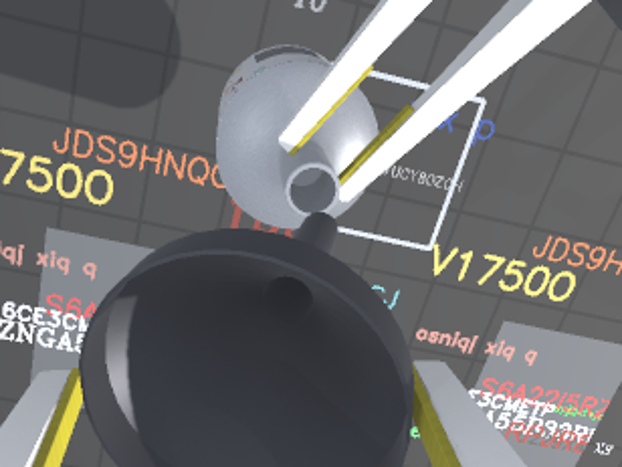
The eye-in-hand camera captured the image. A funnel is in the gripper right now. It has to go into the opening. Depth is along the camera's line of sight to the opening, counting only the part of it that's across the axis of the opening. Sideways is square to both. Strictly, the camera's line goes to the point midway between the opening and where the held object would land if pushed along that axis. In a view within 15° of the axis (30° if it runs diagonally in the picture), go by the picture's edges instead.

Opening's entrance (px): (312, 190)
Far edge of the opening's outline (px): (320, 211)
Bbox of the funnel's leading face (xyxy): [301, 212, 338, 247]
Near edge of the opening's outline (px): (305, 169)
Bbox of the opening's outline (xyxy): [289, 167, 335, 213]
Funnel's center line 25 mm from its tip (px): (305, 261)
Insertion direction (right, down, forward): [-0.01, -0.48, 0.88]
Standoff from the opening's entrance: 27.6 mm
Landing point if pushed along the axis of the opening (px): (310, 203)
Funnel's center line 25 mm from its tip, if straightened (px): (330, 260)
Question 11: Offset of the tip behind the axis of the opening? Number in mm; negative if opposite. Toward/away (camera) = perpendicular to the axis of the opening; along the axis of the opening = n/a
3.6
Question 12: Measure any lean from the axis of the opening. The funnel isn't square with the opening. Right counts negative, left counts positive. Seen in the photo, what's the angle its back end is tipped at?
15°
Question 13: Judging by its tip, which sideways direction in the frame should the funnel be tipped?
Left
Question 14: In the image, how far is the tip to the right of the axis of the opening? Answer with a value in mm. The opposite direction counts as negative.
-2.1
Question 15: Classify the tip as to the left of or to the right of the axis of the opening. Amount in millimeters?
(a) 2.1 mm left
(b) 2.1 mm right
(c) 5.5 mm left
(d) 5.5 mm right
a
